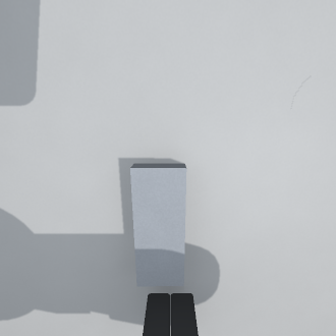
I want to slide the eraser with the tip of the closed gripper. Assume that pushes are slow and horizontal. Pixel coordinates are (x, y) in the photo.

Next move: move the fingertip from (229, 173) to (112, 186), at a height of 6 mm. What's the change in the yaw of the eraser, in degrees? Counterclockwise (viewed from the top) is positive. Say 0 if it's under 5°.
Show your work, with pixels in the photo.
In the photo, it goes mostly left.
The center of mass is at (160, 227).
The push's line passes above the center of mass.
Pushing left, above the center of mass, turns it counterclockwise.
Answer: 64
